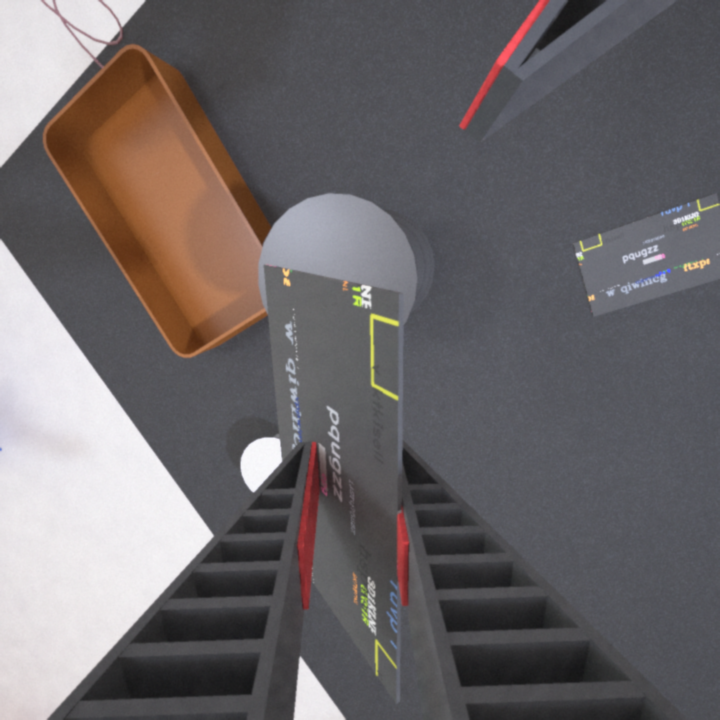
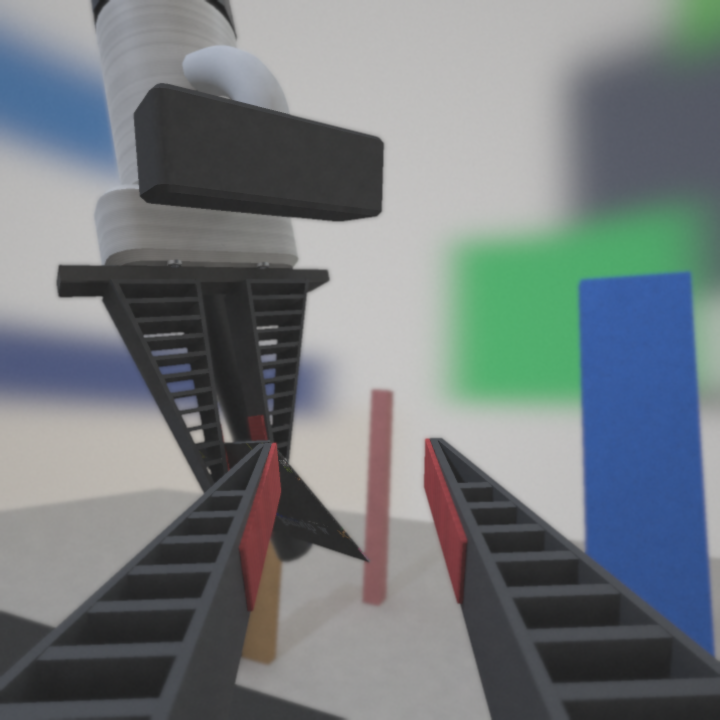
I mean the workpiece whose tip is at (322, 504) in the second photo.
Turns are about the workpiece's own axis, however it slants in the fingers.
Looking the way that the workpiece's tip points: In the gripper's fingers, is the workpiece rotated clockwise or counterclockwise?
Clockwise

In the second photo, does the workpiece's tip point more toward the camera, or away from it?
Toward

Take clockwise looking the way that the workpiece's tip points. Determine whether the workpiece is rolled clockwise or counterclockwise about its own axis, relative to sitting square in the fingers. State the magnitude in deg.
31° clockwise

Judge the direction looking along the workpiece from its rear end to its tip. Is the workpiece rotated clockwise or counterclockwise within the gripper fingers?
Clockwise

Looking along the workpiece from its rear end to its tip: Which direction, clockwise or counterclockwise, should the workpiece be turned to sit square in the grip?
Counterclockwise
